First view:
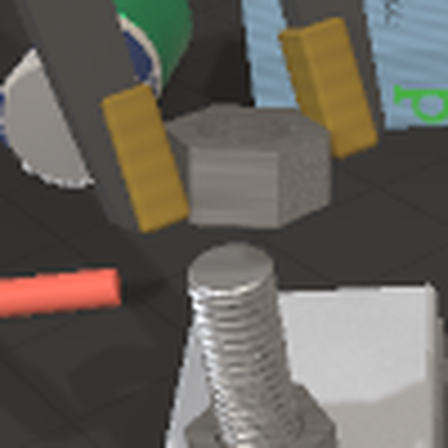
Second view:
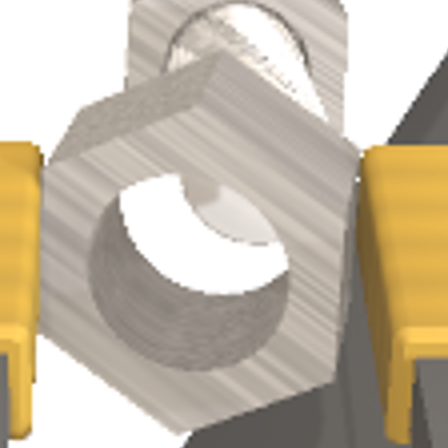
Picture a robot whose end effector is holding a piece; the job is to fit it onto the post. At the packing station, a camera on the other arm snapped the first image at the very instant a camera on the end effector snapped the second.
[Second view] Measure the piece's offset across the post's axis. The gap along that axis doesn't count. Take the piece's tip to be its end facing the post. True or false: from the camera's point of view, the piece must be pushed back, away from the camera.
True
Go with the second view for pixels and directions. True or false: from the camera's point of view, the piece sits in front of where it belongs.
True
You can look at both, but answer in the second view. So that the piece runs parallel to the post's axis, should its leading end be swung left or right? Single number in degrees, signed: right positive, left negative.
-13.5
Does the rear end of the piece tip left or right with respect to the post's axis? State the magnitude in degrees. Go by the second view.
left, 13.5 deg
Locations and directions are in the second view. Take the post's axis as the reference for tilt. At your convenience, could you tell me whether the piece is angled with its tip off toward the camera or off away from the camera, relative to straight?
Toward
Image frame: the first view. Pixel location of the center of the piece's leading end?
[244, 202]
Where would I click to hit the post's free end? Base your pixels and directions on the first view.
[229, 267]
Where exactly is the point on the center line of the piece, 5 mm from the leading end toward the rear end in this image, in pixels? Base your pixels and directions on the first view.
[244, 158]
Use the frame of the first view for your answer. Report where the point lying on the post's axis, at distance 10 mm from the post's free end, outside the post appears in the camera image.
[216, 191]
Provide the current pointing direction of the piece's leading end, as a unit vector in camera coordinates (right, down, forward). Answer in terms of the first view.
[-0.06, 0.93, 0.37]
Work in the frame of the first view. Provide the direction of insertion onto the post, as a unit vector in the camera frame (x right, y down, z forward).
[0.04, 0.82, 0.58]
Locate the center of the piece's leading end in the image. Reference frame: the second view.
[214, 203]
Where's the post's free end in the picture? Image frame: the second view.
[258, 168]
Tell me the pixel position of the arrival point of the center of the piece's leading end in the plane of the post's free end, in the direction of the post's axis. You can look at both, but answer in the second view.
[208, 164]
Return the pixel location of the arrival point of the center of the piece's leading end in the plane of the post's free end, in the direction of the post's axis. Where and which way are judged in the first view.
[254, 258]
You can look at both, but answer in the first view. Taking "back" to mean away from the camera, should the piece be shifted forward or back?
forward
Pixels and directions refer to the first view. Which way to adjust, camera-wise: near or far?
Near.
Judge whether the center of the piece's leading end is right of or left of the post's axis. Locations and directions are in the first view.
right
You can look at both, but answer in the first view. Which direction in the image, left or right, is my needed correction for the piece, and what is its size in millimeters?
Left, 2.9 mm
